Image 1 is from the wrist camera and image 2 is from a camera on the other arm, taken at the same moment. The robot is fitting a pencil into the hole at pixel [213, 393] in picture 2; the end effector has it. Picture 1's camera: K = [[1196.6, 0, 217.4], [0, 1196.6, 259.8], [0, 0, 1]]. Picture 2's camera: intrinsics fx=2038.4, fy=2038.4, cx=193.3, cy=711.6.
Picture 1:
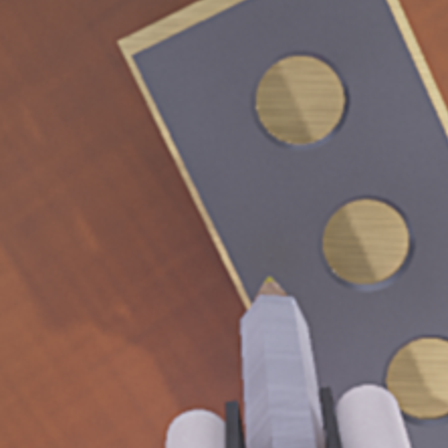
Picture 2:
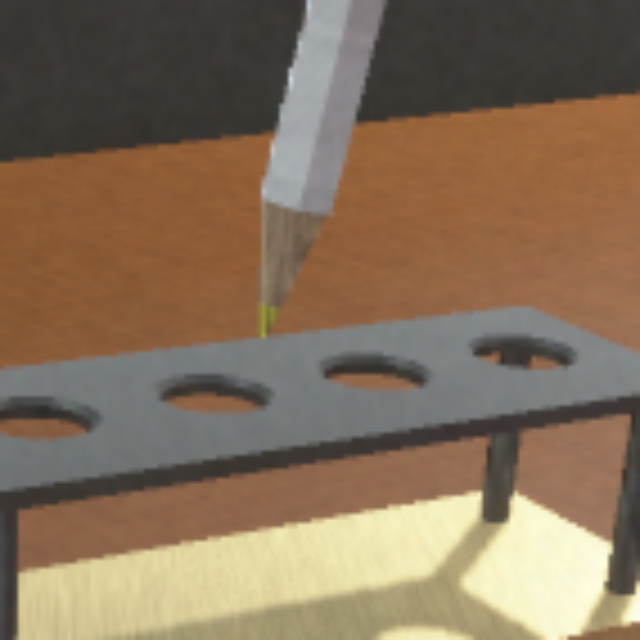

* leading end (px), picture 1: (269, 280)
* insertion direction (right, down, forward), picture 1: [0.05, -0.18, 0.98]
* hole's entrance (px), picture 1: (366, 243)
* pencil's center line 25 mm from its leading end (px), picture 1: (276, 345)
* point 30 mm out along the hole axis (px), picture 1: (381, 277)
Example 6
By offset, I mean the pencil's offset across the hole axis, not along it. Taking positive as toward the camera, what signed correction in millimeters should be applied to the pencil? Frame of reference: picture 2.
-16 mm
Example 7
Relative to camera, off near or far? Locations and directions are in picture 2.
Near
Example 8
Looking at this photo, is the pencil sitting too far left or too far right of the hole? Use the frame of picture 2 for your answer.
It's sitting too far right.
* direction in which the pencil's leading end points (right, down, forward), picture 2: [-0.23, 0.89, 0.39]
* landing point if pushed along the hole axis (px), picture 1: (269, 265)
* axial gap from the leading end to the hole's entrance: 0.013 m
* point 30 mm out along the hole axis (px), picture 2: (227, 169)
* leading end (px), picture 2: (262, 337)
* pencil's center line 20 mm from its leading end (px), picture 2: (301, 179)
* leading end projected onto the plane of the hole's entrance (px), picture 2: (255, 434)
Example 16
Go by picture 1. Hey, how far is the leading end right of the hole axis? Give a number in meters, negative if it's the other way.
-0.016
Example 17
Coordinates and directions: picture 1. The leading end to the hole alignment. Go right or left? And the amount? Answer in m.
0.016 m right
